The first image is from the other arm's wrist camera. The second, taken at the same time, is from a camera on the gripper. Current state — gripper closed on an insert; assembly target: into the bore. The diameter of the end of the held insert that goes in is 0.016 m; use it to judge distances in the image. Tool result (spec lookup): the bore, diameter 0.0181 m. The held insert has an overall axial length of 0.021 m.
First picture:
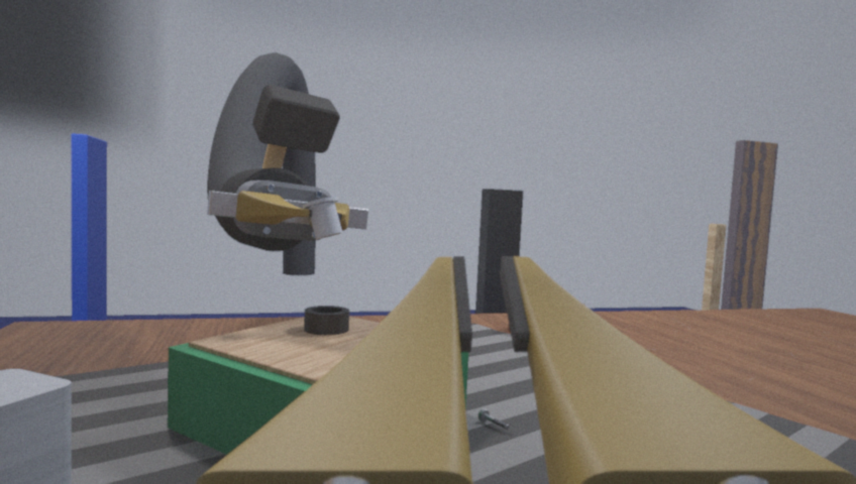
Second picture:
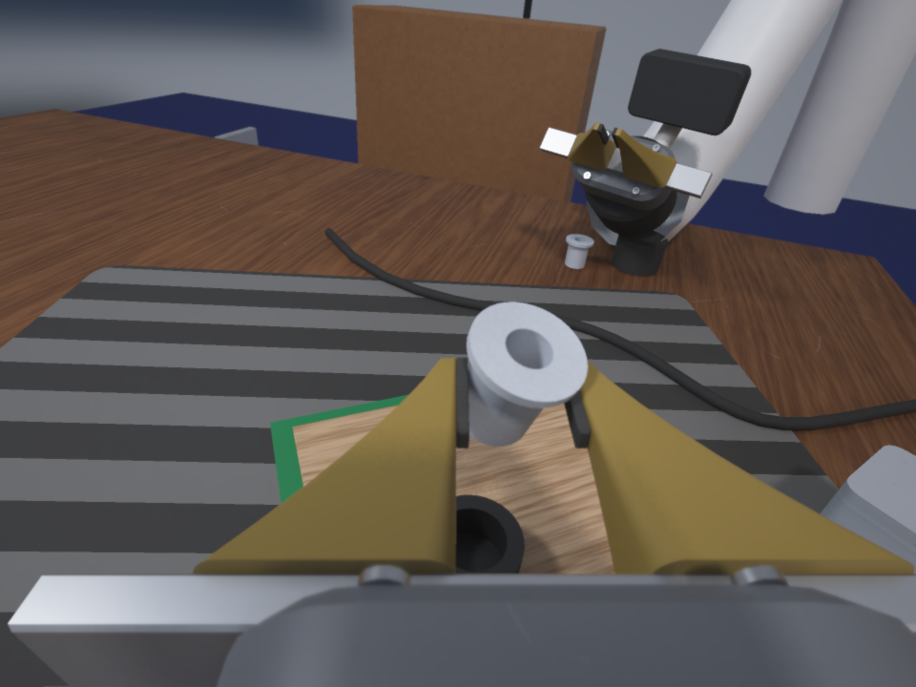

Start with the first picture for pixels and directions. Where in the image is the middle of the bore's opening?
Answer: (327, 309)
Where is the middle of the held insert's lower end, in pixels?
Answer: (329, 235)
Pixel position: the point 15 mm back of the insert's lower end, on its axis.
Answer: (322, 211)
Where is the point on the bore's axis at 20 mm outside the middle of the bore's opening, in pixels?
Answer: (328, 277)
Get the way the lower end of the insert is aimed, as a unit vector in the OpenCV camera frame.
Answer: [0.26, 0.97, -0.03]
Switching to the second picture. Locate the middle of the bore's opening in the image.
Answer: (472, 538)
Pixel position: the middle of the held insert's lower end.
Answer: (492, 411)
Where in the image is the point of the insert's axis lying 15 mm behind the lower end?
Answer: (517, 369)
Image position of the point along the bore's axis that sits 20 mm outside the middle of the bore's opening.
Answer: (479, 487)
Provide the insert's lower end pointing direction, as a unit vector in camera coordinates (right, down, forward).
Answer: [-0.25, 0.61, 0.75]
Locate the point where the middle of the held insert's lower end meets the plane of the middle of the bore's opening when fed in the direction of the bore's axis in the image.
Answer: (472, 540)
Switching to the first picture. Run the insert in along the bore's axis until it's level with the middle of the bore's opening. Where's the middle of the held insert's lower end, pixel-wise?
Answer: (326, 309)
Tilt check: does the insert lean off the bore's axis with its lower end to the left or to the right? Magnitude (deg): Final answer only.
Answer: 16 degrees right
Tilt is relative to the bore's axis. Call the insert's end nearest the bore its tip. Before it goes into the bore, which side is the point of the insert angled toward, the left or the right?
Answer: It's angled toward the right.
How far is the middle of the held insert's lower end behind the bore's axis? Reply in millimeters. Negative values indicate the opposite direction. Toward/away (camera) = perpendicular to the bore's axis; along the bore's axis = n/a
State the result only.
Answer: 0.6
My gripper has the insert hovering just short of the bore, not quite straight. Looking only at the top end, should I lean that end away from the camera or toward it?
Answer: Toward the camera.
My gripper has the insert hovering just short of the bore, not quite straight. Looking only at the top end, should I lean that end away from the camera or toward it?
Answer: Toward the camera.
